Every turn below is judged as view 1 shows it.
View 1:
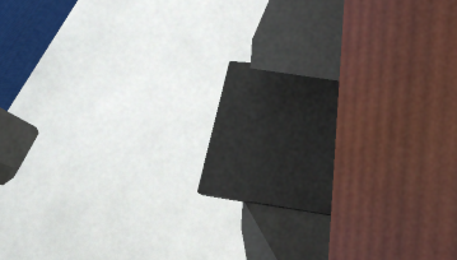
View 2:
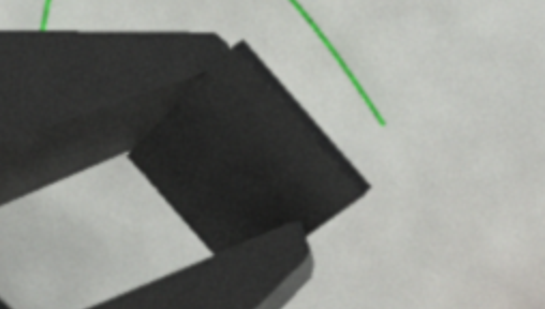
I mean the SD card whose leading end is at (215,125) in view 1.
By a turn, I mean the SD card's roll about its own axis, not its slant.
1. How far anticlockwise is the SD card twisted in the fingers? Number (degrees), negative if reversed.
-23.8
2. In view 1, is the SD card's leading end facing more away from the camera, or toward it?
away
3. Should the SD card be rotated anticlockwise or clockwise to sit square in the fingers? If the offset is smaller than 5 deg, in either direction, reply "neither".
anticlockwise
